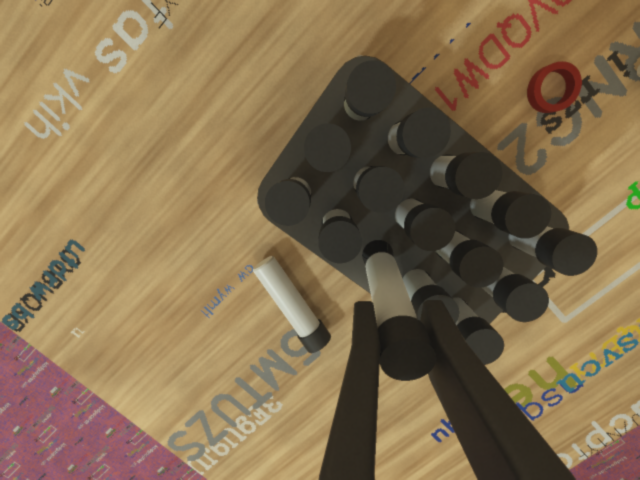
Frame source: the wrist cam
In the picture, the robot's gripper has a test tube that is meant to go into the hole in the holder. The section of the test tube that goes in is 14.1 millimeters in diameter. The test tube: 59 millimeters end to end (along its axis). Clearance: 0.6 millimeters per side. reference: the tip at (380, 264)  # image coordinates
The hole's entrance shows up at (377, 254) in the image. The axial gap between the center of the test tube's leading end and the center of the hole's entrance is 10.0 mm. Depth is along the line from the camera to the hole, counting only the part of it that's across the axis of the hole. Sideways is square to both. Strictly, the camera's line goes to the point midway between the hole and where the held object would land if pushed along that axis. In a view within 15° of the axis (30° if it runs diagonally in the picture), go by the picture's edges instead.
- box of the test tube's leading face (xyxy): [367, 252, 394, 276]
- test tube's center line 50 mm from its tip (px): (401, 339)
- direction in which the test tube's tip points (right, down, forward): [0.03, -0.42, 0.91]
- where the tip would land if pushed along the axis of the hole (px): (377, 258)

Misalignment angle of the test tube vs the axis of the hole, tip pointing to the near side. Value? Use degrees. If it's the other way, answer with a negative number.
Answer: 9

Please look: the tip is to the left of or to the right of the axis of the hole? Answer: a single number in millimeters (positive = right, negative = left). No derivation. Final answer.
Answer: -0.9

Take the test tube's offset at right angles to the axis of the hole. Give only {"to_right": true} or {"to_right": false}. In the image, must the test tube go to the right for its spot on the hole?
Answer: {"to_right": true}

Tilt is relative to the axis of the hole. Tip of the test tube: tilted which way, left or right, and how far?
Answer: 5° to the right

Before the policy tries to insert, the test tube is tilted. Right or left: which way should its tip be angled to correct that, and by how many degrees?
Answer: Left, 5 degrees

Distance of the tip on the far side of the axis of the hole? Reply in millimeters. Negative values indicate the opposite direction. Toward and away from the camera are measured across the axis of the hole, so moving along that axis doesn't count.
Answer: 1.5

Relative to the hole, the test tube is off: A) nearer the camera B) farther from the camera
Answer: B
